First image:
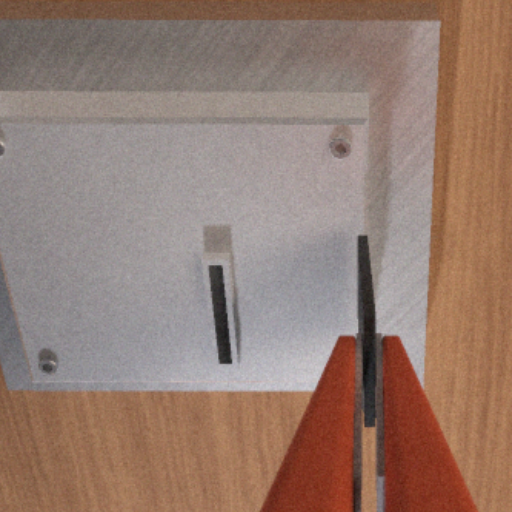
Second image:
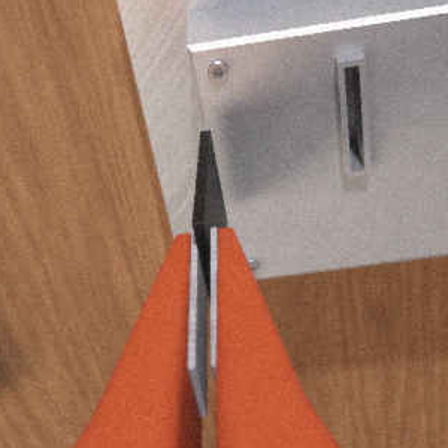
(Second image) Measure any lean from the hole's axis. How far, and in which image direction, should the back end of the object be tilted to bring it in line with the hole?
3° to the right

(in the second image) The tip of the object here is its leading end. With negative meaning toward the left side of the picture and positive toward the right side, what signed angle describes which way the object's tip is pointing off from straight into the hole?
+3°

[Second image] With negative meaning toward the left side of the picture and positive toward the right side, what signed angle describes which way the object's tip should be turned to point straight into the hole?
-3°

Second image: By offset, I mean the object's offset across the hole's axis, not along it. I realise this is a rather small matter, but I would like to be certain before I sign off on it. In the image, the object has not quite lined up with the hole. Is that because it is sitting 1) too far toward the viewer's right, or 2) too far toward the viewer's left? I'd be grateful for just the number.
2

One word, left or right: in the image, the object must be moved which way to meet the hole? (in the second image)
right

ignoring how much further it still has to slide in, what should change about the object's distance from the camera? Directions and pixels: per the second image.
make it closer

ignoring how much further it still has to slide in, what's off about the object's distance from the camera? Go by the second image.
it's too far

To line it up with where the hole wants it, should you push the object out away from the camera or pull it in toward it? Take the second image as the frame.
Pull in
